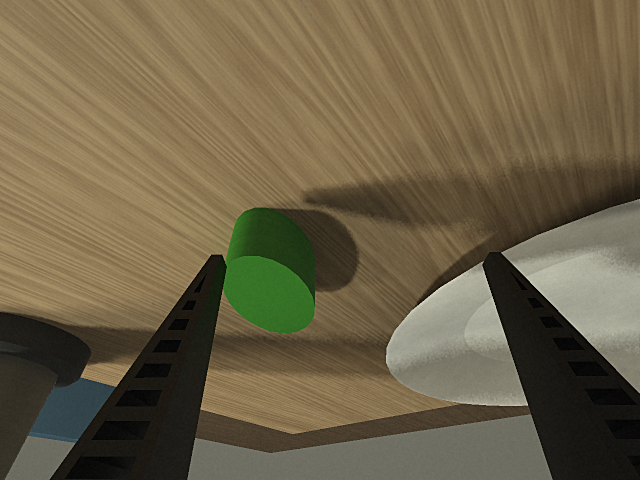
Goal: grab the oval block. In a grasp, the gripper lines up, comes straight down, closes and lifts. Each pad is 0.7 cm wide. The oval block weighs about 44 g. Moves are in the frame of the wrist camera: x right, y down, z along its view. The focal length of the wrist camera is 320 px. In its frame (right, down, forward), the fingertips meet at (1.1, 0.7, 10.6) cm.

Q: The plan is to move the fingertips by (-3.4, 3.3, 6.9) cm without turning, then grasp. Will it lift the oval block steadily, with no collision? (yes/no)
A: no

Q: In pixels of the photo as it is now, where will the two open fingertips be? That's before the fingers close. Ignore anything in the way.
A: (200, 312) and (357, 311)

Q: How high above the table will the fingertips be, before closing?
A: 1.3 cm

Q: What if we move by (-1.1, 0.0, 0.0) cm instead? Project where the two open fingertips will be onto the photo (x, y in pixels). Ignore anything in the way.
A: (191, 260) and (452, 258)

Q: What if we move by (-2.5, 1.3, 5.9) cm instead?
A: (210, 278) and (377, 277)
